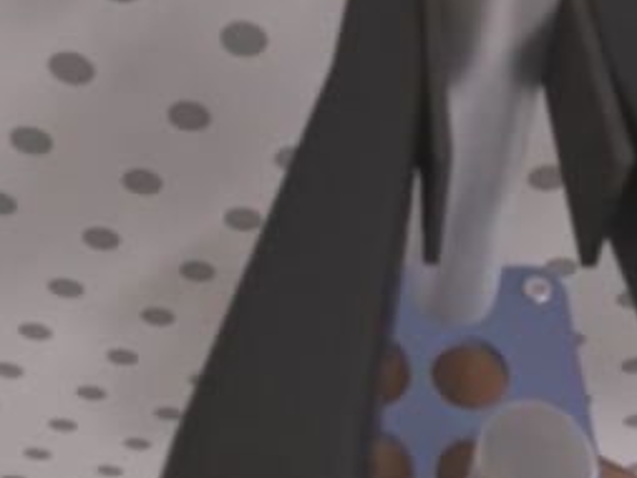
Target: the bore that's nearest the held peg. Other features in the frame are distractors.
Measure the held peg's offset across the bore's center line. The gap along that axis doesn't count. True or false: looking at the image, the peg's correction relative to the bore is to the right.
True
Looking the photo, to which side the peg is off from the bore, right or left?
Left
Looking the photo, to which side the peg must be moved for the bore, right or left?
Right
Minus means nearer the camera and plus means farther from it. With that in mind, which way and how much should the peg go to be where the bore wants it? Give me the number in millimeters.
+2.9 mm
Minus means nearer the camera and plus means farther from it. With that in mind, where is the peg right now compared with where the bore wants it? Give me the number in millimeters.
-2.9 mm
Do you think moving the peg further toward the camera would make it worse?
Yes
